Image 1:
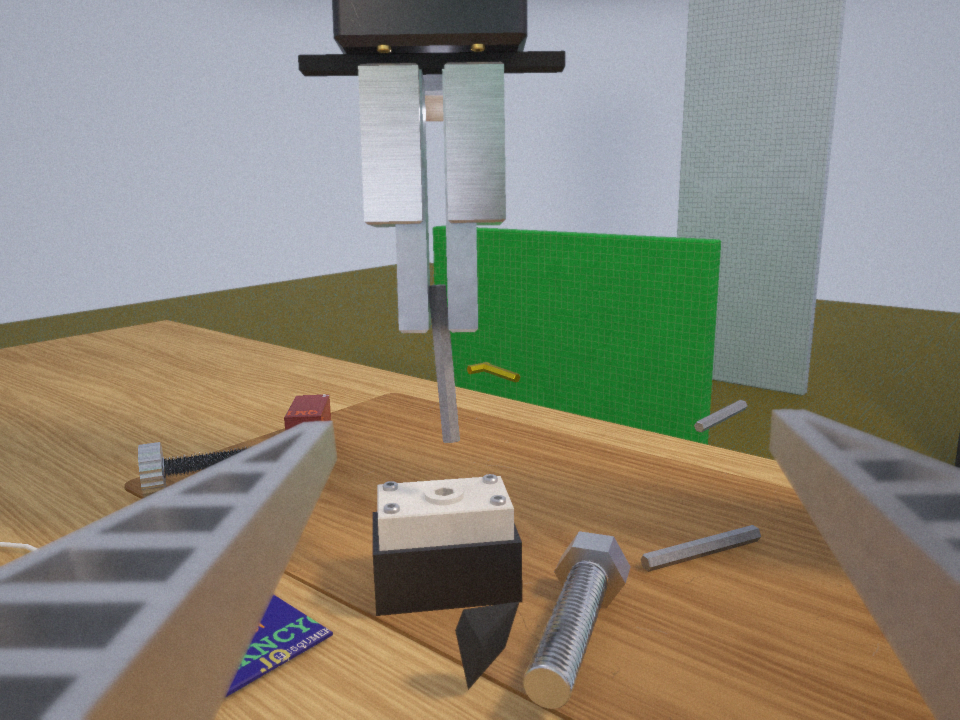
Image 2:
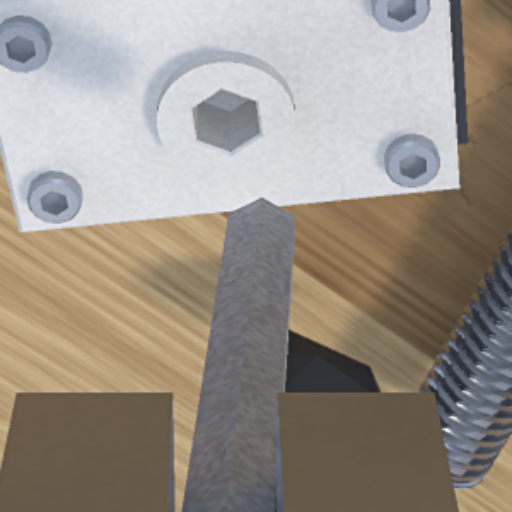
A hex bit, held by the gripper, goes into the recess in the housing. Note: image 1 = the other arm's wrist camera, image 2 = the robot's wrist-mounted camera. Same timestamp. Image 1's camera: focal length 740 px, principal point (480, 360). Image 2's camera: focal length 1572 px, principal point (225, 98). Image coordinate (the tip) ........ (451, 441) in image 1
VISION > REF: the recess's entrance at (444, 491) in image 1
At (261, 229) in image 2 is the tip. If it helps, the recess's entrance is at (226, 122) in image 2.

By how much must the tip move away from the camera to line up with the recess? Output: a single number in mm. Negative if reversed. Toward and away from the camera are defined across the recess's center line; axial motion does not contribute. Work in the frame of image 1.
-0.3
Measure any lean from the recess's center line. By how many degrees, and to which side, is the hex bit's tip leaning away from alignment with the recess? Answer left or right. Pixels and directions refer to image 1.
4 degrees, right
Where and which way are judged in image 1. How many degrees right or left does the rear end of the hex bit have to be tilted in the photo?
4° right.
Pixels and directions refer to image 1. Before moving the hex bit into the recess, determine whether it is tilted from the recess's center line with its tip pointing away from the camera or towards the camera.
Towards
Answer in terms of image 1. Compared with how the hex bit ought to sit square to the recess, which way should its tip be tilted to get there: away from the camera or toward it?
Away from the camera
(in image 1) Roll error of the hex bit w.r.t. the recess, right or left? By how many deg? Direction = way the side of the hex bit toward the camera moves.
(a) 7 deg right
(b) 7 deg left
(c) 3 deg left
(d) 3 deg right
b
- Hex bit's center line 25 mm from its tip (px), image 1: (445, 379)
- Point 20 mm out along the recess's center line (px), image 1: (442, 445)
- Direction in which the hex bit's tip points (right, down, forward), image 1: [0.09, 0.99, 0.09]
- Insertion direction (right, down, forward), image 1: [0.02, 0.97, 0.25]
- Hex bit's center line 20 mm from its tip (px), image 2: (250, 326)
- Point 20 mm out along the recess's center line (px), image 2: (226, 224)
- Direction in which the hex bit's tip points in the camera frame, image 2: [0.07, -0.36, 0.93]
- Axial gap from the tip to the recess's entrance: 21.5 mm
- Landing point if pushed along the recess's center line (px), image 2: (257, 119)
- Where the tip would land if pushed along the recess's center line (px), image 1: (452, 490)
